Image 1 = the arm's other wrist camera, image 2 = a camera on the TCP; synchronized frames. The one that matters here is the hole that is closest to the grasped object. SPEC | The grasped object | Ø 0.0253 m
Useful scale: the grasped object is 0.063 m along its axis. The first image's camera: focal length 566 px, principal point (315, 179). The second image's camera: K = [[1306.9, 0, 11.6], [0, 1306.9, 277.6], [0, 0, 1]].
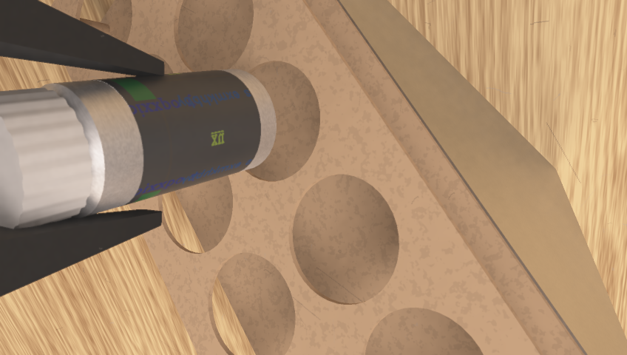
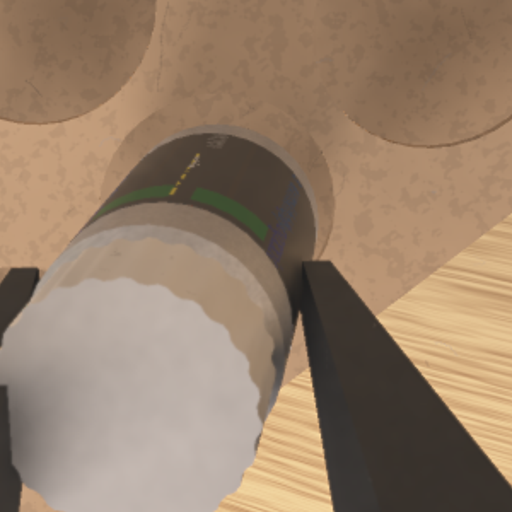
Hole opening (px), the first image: (270, 121)
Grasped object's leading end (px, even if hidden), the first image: (242, 119)
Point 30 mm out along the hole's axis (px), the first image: (184, 113)
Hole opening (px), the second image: (216, 209)
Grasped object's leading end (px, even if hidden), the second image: (220, 216)
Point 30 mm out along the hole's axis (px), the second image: (230, 276)
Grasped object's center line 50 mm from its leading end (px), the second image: (149, 354)
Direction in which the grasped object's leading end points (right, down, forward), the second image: [0.28, -0.31, 0.91]
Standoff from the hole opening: 9.4 mm
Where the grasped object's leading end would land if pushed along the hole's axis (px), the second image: (216, 198)
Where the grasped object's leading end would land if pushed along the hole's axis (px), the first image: (266, 121)
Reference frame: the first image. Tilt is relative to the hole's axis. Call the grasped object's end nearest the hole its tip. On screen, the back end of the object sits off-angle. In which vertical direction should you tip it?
Up
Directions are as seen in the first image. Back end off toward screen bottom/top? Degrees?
Toward screen bottom, 11°
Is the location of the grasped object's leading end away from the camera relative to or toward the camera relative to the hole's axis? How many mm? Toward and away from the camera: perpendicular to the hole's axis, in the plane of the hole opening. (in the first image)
Away, 1.5 mm
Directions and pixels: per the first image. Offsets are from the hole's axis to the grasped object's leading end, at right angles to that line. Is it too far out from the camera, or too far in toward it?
Too far out from the camera, 1.5 mm.
